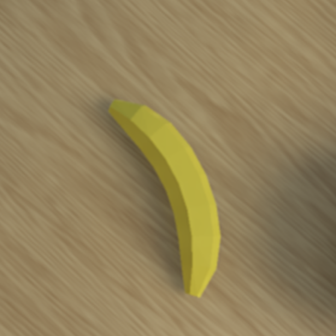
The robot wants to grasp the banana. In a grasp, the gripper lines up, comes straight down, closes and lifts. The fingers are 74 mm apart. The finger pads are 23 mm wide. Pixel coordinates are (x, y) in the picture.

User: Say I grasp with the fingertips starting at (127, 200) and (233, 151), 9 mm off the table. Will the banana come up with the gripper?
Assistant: Yes
